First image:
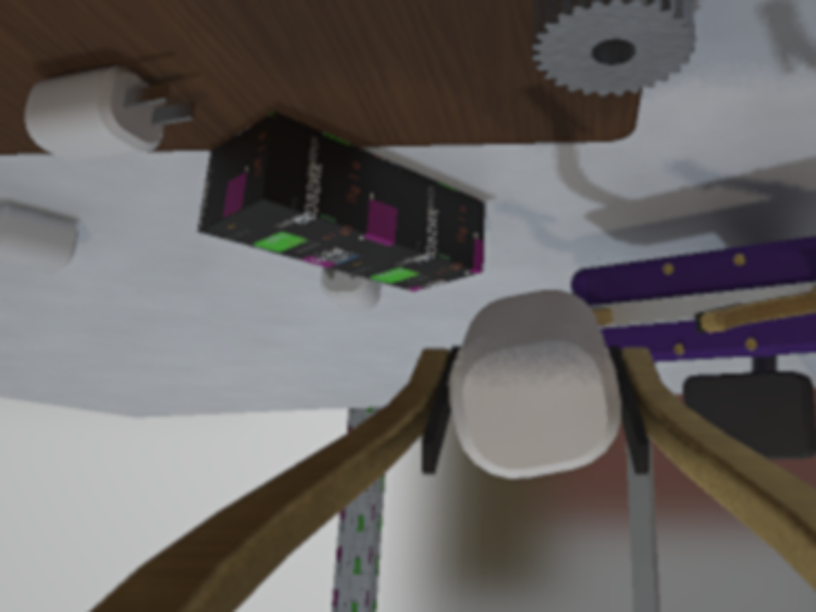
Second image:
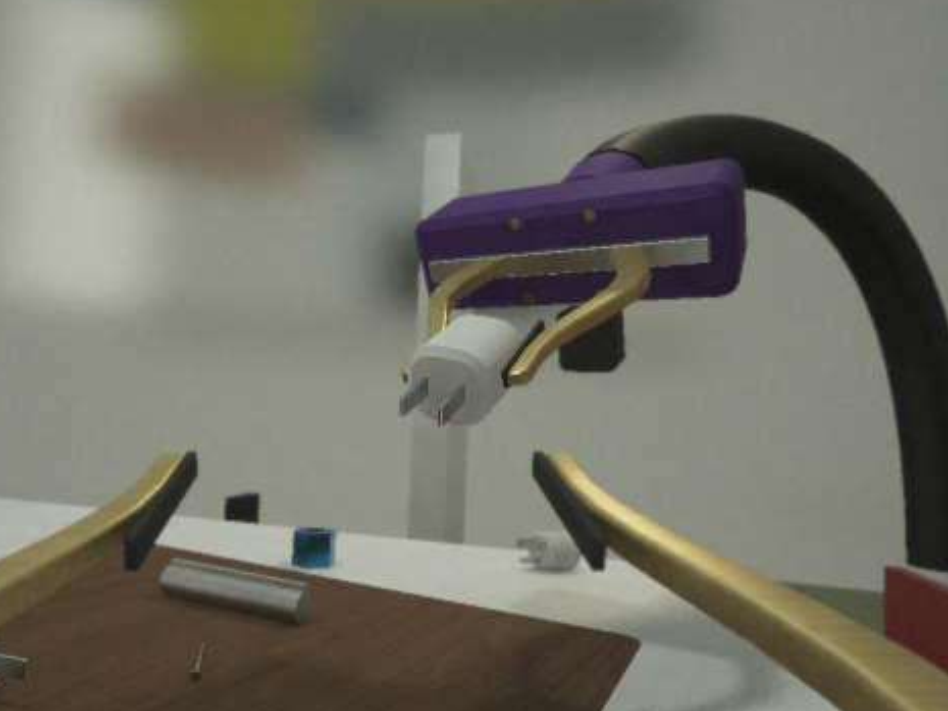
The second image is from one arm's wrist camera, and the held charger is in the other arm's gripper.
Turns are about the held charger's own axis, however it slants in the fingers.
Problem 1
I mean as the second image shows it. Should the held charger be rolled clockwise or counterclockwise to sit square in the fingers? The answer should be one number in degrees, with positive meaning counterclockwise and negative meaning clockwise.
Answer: 11.1

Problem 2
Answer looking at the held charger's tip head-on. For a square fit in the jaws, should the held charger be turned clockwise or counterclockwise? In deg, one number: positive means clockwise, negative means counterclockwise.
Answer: -11.1

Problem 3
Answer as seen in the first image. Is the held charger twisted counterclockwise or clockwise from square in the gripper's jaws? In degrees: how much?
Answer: 11.1° counterclockwise

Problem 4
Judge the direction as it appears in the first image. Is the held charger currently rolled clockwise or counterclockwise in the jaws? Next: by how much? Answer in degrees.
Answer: 11.1° counterclockwise
